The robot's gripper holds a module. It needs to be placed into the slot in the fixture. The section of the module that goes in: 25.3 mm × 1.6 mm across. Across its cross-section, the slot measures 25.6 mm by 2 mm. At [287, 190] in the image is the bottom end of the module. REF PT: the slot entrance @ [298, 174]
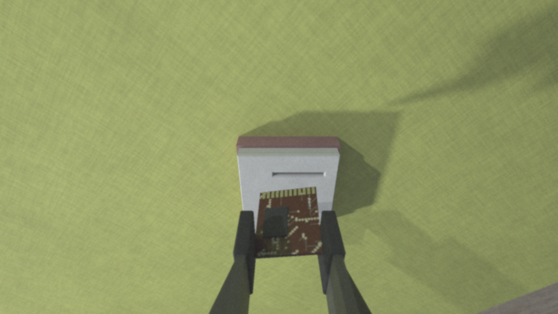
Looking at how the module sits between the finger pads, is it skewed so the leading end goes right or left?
right
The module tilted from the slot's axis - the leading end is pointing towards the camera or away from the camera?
towards
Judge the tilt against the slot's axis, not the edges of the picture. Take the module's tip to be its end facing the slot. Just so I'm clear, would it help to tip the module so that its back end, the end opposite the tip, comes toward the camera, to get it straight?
Yes
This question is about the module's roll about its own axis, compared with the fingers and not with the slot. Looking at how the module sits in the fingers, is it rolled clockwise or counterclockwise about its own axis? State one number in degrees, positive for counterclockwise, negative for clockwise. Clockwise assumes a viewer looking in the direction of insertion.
11
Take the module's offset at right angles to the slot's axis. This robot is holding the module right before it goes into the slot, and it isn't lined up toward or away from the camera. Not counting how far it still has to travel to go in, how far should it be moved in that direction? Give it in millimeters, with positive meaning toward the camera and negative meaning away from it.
-2.8 mm
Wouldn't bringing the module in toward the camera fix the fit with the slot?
No
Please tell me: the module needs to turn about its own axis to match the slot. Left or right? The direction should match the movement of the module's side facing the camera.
right
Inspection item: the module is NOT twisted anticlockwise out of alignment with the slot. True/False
False
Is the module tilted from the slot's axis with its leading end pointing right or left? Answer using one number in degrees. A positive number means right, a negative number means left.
3
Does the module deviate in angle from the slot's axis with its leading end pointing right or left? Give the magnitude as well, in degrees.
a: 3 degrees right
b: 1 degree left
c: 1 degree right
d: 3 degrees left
a
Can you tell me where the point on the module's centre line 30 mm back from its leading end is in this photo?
[287, 254]
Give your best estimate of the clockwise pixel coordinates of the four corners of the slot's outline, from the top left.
[273, 173], [324, 173], [324, 176], [273, 176]
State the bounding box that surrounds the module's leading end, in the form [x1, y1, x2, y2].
[260, 186, 316, 194]
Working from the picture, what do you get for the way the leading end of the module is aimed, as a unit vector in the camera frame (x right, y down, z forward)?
[0.03, -0.67, 0.74]
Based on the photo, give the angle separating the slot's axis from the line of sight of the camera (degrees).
37 degrees
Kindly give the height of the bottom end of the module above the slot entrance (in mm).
14.8 mm
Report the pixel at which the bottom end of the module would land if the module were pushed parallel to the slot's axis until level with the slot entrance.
[286, 171]
